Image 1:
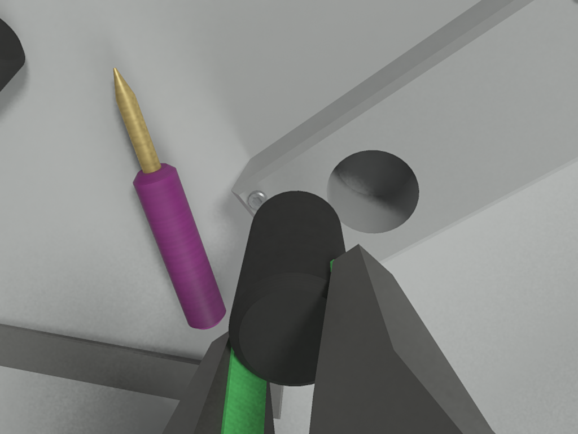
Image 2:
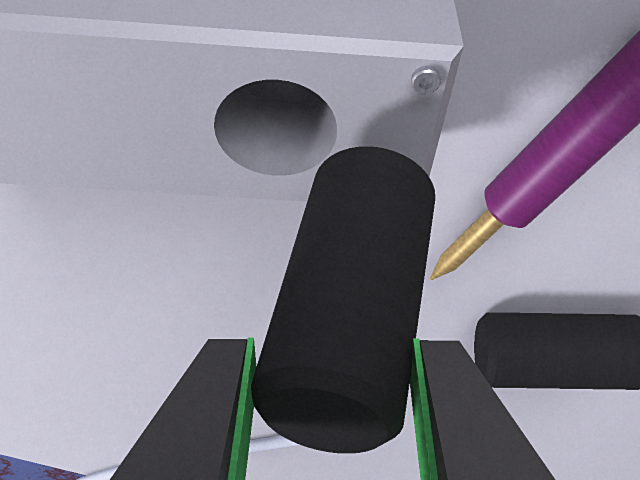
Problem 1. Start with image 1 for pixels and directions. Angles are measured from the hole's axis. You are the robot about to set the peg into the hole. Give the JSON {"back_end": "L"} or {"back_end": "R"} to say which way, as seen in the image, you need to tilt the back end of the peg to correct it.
{"back_end": "L"}

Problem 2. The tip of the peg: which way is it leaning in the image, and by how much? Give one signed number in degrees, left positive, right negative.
7.1°

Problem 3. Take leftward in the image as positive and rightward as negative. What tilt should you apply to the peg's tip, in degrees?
-7.1°

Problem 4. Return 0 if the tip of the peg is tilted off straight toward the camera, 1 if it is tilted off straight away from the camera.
1

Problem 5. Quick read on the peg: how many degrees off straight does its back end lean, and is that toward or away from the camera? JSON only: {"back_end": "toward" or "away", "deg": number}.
{"back_end": "toward", "deg": 8.5}

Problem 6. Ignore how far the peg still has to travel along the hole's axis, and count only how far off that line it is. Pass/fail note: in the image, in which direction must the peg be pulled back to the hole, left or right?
Right

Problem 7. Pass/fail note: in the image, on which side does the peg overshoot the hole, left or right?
Left

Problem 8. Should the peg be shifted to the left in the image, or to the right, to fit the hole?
It should be shifted to the right.

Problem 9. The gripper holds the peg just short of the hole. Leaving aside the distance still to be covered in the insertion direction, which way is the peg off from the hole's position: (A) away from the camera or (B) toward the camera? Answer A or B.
A
